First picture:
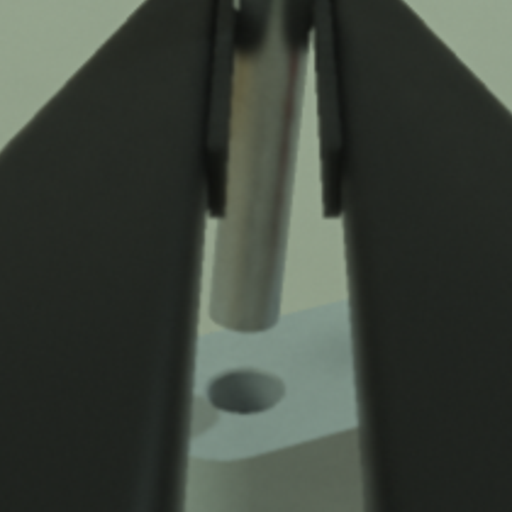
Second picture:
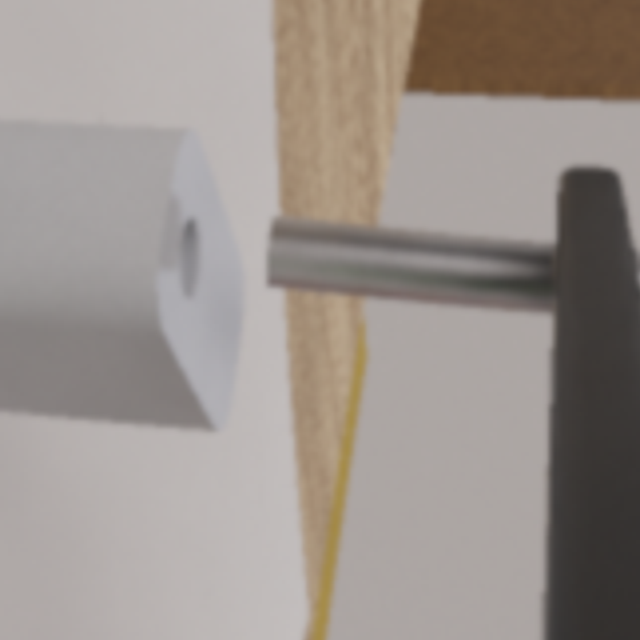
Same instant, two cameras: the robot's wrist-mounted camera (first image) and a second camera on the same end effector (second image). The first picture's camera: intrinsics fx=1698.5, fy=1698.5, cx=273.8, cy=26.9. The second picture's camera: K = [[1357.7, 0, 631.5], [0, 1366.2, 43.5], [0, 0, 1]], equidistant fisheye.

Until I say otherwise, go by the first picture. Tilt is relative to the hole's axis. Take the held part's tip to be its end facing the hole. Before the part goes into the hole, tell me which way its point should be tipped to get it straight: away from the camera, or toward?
Away
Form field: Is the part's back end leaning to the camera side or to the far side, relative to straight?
The back end leans 2° to the far side.
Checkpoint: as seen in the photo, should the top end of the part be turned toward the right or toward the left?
left
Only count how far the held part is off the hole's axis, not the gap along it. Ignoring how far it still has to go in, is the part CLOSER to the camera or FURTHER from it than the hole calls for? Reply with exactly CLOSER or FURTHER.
FURTHER
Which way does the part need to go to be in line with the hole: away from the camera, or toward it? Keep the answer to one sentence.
It needs to go toward the camera.
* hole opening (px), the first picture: [244, 390]
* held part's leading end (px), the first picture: [243, 314]
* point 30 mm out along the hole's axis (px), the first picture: [242, 117]
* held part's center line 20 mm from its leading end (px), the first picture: [263, 129]
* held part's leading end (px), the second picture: [270, 251]
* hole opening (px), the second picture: [190, 257]
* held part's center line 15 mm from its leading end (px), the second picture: [423, 267]
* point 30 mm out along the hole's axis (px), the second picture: [497, 272]
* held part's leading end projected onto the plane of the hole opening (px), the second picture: [194, 247]
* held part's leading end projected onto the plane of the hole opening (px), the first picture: [244, 380]
